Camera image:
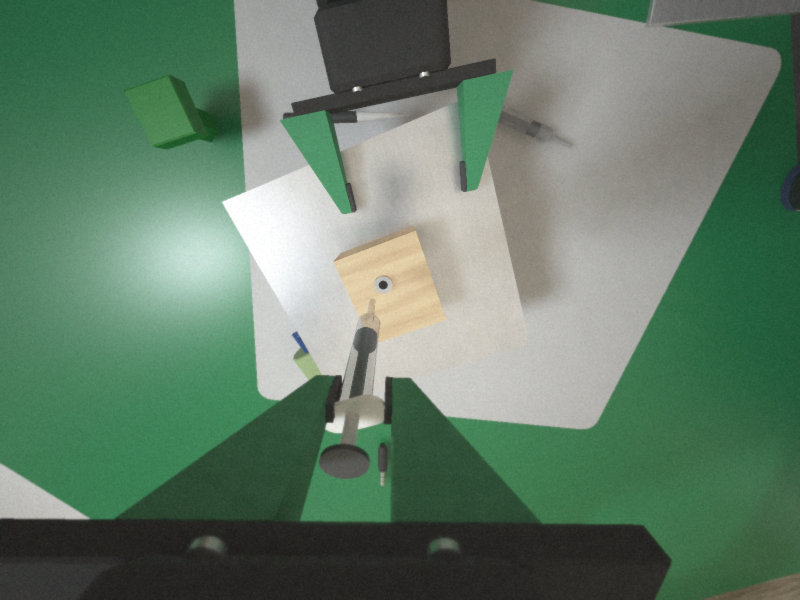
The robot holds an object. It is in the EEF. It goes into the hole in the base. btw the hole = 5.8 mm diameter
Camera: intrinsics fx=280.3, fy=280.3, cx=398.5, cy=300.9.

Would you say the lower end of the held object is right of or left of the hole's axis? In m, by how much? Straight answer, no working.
0.005 m left

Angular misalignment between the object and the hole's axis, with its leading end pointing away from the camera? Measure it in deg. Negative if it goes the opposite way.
-7

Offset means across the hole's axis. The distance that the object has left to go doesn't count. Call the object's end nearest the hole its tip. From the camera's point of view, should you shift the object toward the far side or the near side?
The near side

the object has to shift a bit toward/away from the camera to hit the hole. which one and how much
toward, 1 mm

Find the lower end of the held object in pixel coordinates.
(372, 300)

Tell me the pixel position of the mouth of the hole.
(383, 285)

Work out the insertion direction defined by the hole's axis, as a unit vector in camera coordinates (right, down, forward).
[-0.02, -0.37, 0.93]

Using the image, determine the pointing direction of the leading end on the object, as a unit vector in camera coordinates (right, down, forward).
[0.00, -0.48, 0.88]

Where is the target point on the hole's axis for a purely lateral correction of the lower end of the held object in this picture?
(381, 299)

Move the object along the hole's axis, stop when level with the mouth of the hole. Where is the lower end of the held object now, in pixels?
(375, 286)
